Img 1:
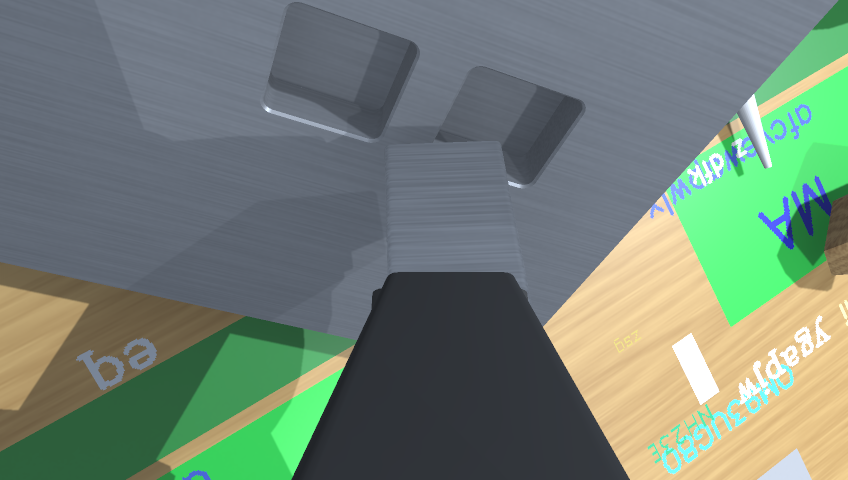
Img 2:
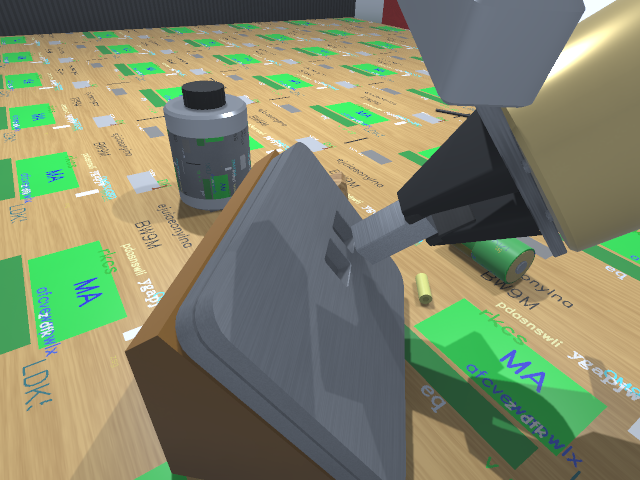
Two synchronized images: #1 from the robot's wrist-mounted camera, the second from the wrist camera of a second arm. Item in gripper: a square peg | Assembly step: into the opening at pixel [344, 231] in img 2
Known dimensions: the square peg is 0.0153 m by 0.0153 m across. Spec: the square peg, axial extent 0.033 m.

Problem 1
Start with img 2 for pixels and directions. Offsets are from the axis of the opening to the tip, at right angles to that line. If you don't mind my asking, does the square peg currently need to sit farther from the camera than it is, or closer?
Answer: farther

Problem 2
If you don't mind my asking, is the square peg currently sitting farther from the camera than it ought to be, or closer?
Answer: closer

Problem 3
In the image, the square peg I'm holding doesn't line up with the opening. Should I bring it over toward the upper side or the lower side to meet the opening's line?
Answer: upper

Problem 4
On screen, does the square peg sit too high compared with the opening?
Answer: No

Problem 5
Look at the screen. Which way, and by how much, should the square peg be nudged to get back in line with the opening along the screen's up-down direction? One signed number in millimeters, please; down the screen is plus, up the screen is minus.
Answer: -9.6 mm

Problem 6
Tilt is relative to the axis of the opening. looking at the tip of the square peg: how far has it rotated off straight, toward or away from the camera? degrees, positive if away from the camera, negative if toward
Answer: -3°

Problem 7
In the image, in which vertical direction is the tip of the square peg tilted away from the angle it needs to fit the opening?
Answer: Down

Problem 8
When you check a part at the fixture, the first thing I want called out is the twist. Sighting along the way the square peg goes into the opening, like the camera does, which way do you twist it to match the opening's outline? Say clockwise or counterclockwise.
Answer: clockwise

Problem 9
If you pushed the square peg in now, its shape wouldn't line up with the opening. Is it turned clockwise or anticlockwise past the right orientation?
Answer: It's turned anticlockwise past it.

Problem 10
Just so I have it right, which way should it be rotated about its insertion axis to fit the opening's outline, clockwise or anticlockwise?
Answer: Clockwise
